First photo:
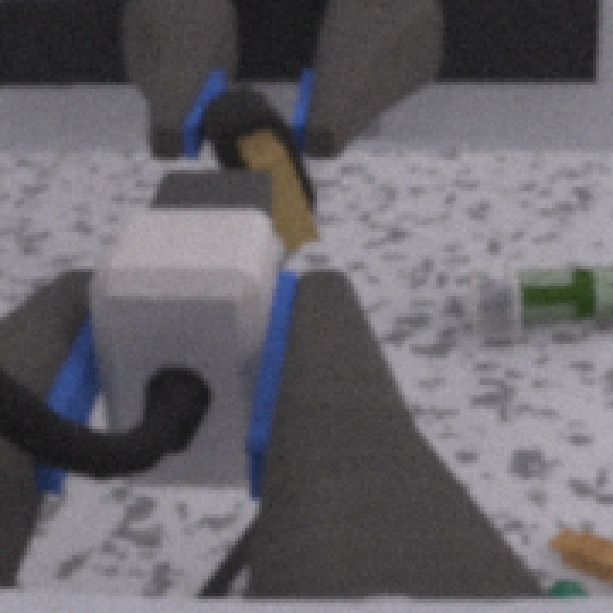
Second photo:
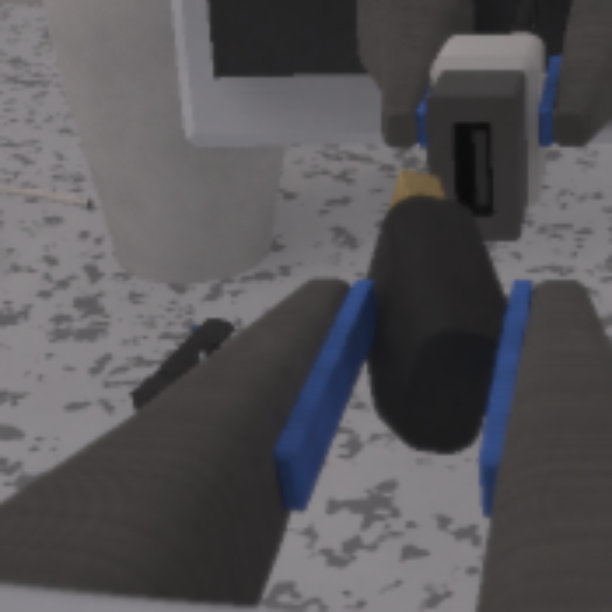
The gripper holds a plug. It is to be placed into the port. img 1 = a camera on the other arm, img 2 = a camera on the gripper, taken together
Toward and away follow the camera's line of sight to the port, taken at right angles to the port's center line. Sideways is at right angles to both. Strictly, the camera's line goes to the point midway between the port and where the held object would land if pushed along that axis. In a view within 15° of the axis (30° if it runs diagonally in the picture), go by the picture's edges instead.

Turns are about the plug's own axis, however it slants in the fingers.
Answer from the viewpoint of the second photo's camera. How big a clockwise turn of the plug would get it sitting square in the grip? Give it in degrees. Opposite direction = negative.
-20

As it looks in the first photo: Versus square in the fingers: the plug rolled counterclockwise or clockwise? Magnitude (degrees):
Counterclockwise, 20 degrees

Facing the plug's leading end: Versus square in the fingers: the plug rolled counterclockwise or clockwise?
Counterclockwise
